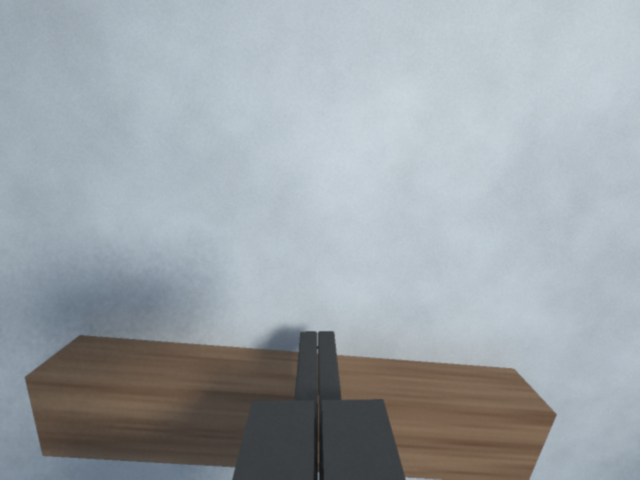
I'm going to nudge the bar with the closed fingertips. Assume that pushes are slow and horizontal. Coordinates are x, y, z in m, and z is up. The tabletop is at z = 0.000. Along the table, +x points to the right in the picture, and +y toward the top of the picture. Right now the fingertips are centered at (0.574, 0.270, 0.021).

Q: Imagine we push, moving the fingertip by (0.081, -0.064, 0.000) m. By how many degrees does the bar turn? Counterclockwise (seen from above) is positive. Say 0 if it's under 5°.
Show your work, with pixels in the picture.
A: The push goes from (317, 340) to (480, 449).
In the picture, it goes mostly right.
The center of mass is at (299, 408). Projected to the push's height, it's at (298, 421).
The push's line passes above the center of mass.
Pushing right, above the center of mass, turns it clockwise.
Answer: -14

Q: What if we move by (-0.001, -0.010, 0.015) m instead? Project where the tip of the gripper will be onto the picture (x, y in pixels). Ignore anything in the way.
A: (314, 386)

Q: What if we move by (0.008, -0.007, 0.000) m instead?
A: (334, 355)

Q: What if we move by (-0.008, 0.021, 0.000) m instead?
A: (298, 297)

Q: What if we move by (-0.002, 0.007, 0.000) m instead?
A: (313, 325)

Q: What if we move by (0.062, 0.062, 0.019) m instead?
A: (517, 204)

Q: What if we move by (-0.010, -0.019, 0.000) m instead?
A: (295, 377)
